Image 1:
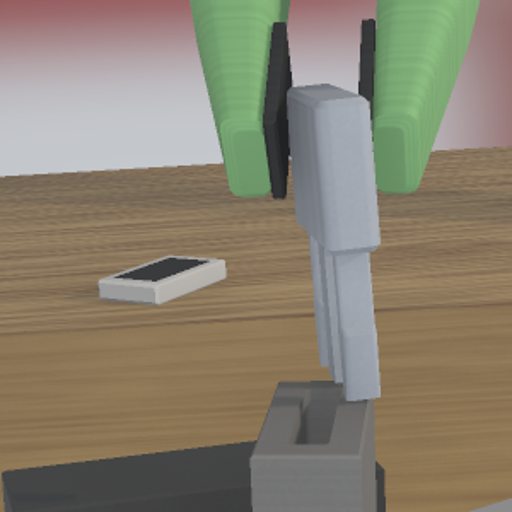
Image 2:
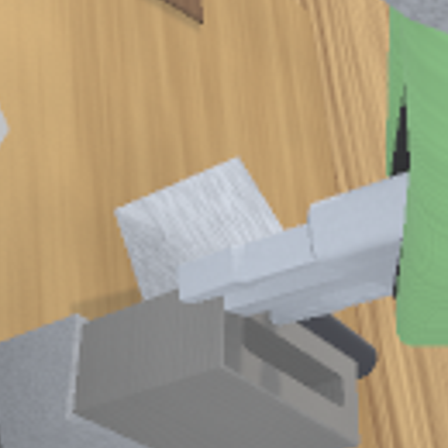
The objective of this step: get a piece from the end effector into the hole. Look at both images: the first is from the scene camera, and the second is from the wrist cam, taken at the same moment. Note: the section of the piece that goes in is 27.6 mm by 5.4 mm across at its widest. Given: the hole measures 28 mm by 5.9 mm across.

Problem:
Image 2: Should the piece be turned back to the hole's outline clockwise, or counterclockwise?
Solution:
clockwise
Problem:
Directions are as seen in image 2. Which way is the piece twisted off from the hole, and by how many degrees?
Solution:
Counterclockwise, 14.7°
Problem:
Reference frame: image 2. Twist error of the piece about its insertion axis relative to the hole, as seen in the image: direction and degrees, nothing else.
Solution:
counterclockwise 14.7°
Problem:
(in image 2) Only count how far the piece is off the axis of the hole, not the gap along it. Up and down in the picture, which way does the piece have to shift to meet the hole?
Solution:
Down
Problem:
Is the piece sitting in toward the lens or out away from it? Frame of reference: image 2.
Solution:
in
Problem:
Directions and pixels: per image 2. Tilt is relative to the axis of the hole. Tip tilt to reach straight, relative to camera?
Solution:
1.9° toward the camera.
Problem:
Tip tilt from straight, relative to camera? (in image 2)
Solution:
1.9° away from the camera.
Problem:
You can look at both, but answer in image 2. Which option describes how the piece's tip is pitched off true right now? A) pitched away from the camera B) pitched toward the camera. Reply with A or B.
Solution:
A
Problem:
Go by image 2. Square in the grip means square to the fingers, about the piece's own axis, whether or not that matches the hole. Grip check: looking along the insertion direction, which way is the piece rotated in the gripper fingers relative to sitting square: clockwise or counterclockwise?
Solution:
Counterclockwise
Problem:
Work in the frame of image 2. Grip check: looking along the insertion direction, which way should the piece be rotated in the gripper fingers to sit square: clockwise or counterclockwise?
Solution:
Clockwise
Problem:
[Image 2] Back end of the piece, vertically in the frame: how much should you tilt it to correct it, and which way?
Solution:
2.6°, up
